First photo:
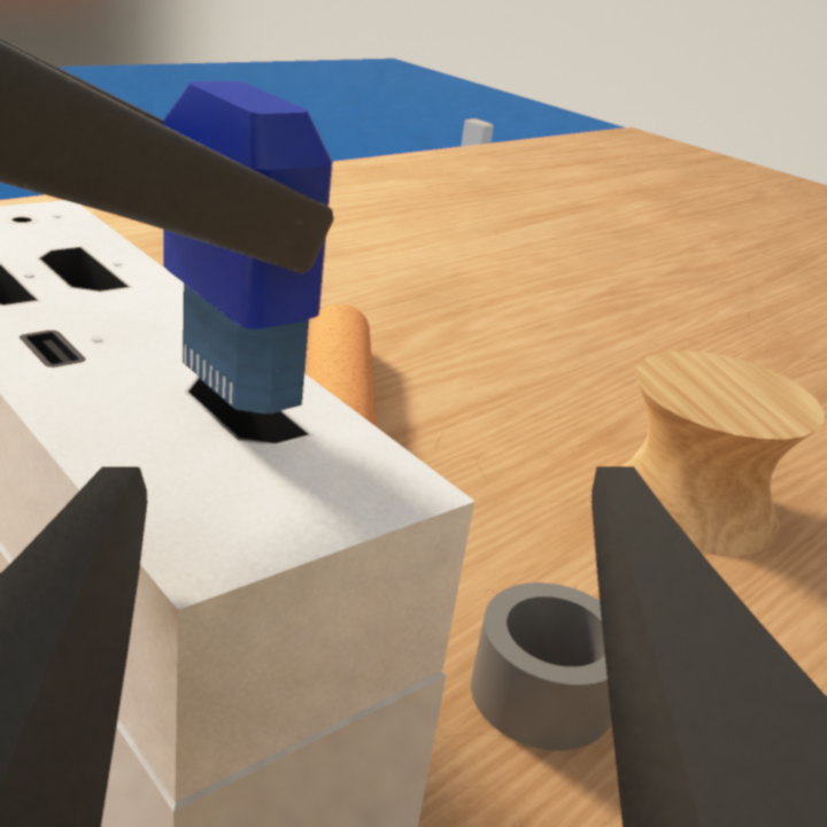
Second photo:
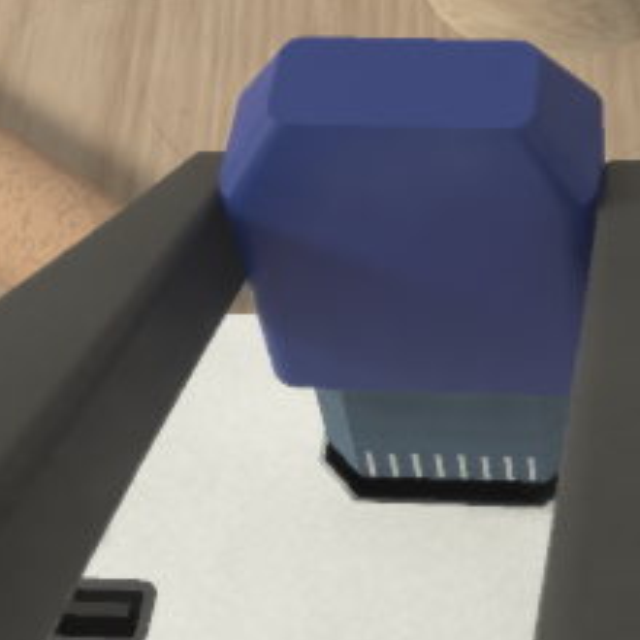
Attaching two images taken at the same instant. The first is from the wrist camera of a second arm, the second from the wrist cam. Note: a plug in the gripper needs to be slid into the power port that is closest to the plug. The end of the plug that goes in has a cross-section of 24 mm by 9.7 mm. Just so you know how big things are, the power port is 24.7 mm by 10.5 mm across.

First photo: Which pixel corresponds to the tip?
(234, 380)

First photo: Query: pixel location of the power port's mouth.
(241, 407)

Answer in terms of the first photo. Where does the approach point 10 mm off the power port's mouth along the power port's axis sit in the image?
(244, 352)

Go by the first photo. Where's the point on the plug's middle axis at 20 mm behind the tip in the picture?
(240, 260)

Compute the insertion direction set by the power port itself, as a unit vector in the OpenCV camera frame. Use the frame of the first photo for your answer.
[-0.13, 0.87, 0.47]

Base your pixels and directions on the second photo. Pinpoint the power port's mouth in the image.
(454, 454)

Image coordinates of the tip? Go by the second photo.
(459, 435)

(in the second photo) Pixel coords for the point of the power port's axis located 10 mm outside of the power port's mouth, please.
(444, 391)

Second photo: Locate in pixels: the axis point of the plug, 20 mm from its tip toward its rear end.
(437, 296)

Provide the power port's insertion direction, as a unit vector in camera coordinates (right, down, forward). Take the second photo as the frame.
[0.02, 0.59, 0.81]

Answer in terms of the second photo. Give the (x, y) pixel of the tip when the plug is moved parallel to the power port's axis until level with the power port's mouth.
(464, 473)

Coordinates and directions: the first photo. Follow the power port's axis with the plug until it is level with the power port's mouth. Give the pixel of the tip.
(233, 414)

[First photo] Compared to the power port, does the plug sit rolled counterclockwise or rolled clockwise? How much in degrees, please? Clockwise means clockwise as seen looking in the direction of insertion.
0 degrees

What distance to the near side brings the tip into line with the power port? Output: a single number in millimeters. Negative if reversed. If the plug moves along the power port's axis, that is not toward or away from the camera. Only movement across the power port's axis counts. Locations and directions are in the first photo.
-2.2

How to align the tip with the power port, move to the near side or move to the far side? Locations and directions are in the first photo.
Far side
